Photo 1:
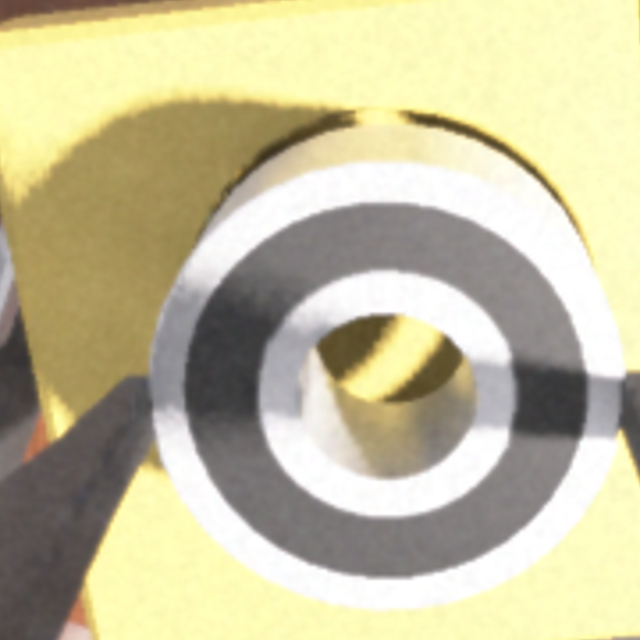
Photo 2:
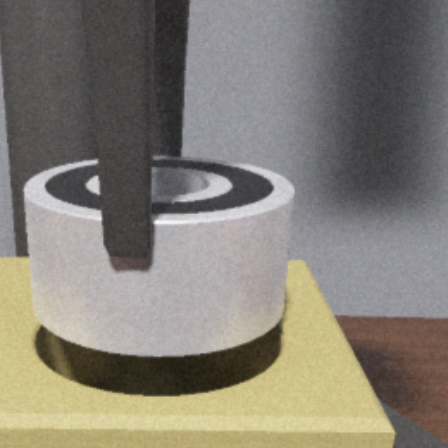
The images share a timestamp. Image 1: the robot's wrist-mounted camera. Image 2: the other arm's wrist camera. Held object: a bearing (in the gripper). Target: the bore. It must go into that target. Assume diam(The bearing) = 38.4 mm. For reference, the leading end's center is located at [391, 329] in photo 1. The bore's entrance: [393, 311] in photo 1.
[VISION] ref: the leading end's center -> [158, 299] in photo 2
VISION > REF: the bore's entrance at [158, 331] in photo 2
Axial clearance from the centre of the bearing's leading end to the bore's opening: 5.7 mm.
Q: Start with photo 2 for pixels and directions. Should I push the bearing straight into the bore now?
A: Yes. It's lined up and straight, so push it straight in.
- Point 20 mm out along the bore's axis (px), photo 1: [388, 382]
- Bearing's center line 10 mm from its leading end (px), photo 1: [389, 365]
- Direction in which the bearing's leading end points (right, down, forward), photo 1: [-0.03, -0.30, 0.95]
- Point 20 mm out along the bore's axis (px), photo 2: [159, 208]
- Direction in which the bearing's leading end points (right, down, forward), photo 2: [0.00, 0.89, 0.45]
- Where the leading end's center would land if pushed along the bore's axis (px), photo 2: [158, 331]
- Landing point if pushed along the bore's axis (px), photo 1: [393, 311]
